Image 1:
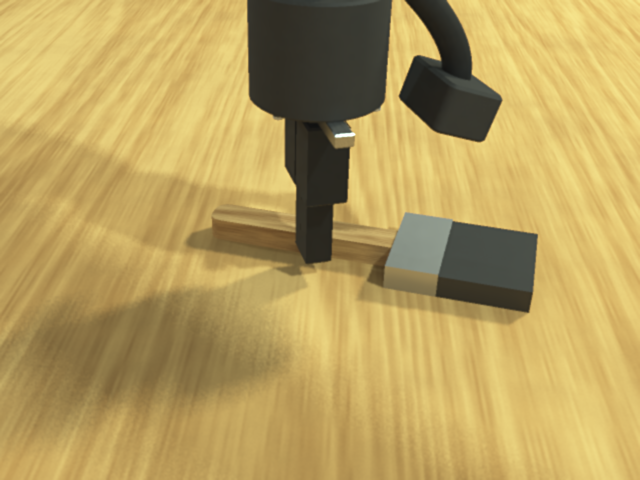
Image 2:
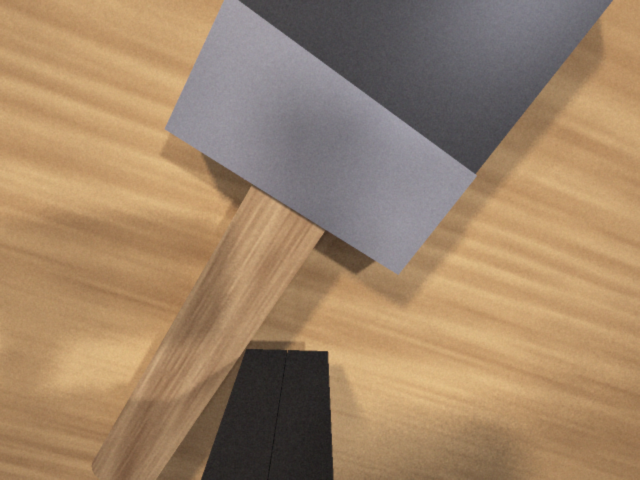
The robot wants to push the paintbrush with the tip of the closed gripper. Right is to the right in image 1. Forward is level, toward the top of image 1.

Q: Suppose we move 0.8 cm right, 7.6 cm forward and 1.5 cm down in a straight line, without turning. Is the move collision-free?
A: No.
